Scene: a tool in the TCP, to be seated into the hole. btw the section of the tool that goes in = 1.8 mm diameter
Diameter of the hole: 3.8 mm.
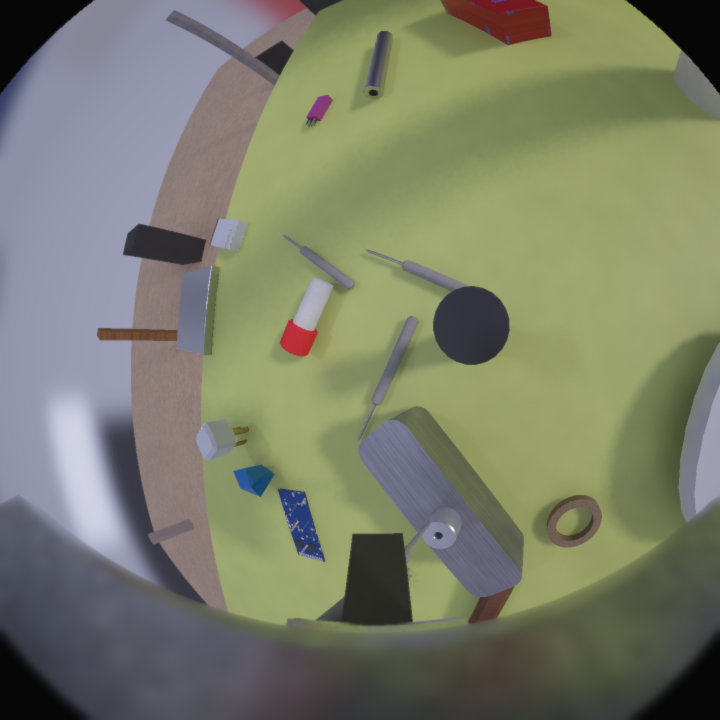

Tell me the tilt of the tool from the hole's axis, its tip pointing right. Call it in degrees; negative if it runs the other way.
4
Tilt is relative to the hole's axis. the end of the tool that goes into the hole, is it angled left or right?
right
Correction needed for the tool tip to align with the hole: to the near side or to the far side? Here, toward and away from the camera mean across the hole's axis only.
Far side
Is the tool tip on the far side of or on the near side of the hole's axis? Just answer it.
Near side
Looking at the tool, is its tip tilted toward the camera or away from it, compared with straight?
away
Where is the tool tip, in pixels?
[431, 519]
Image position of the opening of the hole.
[438, 535]
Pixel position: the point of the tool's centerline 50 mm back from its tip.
[364, 594]
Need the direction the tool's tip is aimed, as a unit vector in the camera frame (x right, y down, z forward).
[0.53, 0.09, 0.84]
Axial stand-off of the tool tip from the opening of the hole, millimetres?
0 mm
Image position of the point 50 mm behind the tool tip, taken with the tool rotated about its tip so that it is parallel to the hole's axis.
[370, 610]
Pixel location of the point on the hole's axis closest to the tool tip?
[437, 536]
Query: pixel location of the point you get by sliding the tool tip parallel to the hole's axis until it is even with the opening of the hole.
[431, 519]
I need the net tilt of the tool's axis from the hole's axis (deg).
7°
